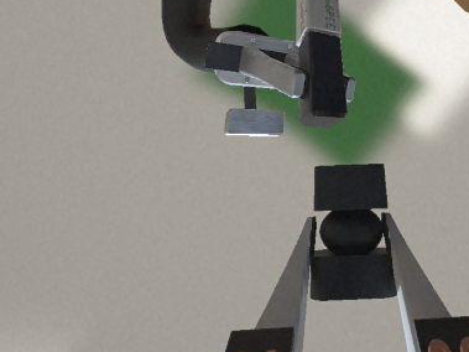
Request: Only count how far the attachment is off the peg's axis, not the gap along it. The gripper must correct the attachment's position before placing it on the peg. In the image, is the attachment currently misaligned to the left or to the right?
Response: To the right
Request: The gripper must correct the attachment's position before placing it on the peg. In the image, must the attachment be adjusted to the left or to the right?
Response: To the left
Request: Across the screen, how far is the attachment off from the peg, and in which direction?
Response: 11 mm to the right
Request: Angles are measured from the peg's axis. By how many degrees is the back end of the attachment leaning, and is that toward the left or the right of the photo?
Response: 3°, toward the left.
